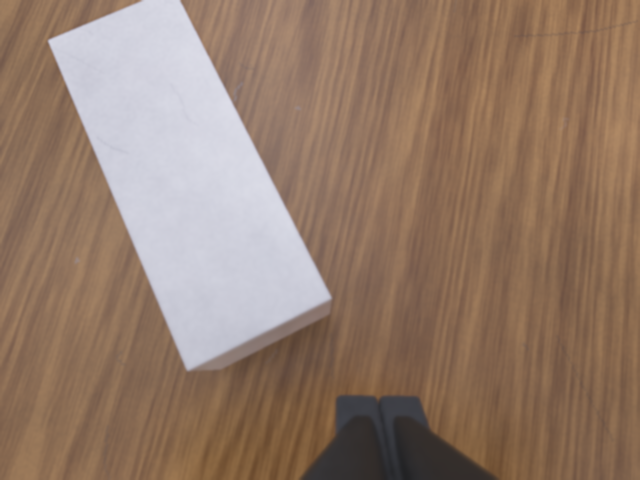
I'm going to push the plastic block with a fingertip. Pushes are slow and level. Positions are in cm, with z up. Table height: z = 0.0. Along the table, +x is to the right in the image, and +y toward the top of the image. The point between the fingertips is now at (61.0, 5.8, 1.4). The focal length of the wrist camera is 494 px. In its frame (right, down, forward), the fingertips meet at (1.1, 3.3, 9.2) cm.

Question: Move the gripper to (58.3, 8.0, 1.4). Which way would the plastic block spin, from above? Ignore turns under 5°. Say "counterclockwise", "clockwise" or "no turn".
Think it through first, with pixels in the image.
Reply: The push goes from (377, 418) to (236, 302).
In the image, it goes mostly left.
The center of mass is at (197, 185).
The push's line passes below the center of mass.
Pushing left, below the center of mass, turns it clockwise.
Answer: clockwise
